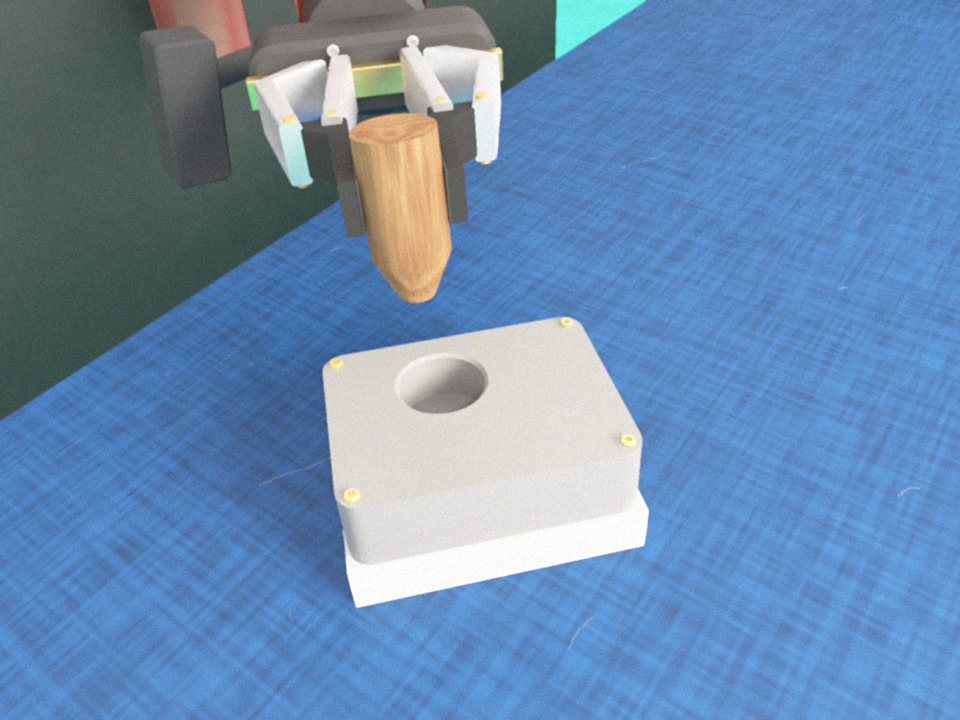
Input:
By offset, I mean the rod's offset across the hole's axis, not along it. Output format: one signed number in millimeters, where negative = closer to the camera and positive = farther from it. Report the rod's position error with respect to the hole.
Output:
1.5
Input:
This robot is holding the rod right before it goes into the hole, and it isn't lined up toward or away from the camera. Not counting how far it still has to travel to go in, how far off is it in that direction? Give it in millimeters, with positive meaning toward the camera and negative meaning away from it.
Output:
-1.5 mm
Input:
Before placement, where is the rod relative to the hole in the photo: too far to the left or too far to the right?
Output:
It's too far to the left.
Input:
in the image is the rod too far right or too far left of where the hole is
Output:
too far left
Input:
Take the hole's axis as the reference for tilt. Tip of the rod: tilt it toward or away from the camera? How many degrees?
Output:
Away, 4°
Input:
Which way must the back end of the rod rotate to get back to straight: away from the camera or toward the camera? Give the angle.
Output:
Toward the camera, 4°
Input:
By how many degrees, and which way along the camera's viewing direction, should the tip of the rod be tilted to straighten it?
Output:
4° away from the camera
